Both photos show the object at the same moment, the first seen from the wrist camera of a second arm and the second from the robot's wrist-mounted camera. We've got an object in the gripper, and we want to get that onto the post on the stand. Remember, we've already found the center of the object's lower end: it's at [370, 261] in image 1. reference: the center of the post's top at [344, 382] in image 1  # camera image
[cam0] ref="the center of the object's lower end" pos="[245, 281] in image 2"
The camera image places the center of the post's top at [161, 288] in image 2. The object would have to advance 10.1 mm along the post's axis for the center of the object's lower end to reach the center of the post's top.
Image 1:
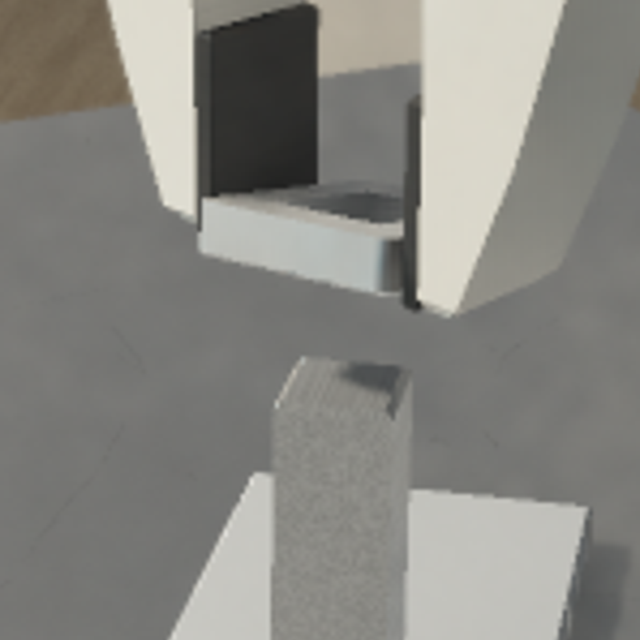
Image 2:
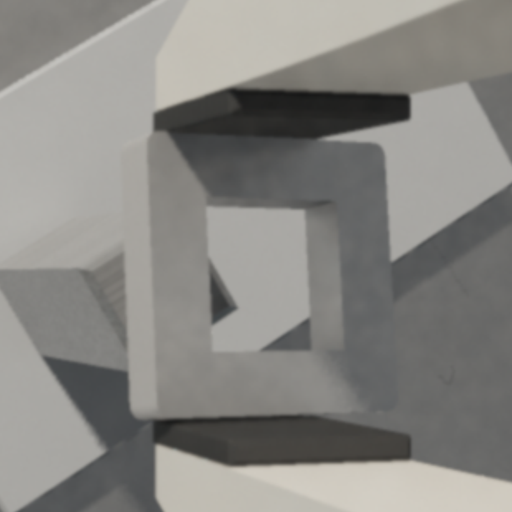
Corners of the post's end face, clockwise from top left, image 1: [305, 357], [403, 366], [385, 408], [283, 398]
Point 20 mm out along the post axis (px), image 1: [348, 166]
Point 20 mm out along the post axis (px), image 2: [243, 290]
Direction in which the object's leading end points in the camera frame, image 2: [-0.45, 0.11, 0.89]
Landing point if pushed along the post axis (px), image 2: [204, 280]
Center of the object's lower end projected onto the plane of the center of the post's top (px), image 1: [367, 367]
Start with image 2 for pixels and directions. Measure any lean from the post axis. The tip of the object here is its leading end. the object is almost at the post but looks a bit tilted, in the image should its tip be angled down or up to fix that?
its tip should be angled up.
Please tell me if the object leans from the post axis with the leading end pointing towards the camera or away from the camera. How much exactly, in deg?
Towards, 9.9°
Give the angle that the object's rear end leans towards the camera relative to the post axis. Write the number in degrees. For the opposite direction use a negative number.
-9.9
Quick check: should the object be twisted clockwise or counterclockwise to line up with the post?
counterclockwise
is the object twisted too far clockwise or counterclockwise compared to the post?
clockwise
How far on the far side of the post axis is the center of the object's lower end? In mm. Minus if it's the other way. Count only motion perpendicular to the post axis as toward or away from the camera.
3.7
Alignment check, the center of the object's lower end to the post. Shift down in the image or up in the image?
Down
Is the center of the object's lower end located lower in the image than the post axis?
No
